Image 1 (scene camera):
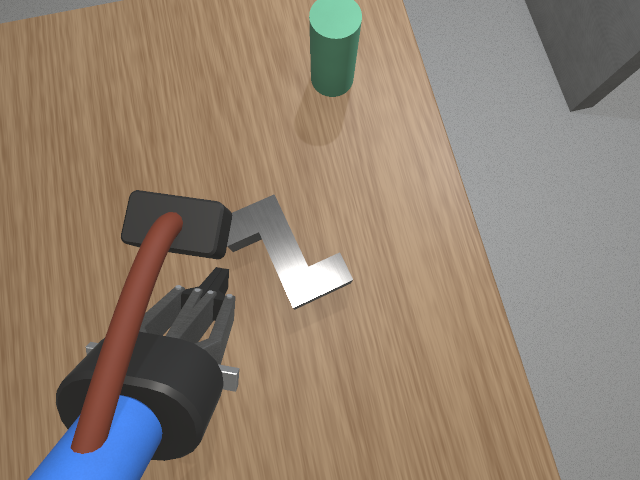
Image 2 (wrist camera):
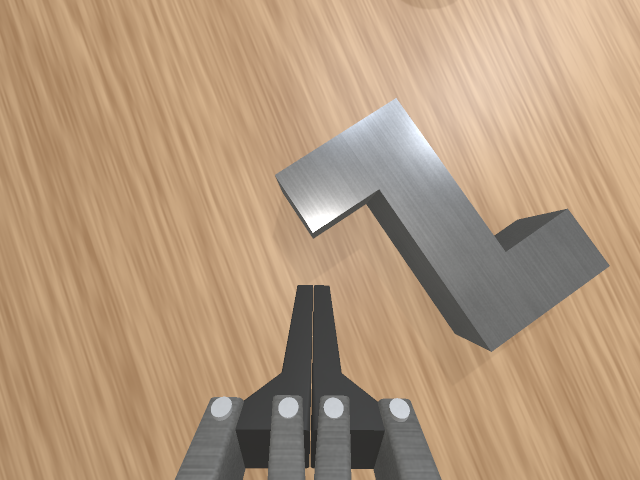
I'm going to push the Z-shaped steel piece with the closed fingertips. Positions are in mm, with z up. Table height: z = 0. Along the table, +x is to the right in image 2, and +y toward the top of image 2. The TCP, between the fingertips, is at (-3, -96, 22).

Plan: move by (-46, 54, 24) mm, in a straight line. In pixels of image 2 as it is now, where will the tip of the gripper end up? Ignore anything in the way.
(169, 145)

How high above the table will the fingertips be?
46 mm

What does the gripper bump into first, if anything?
Nothing
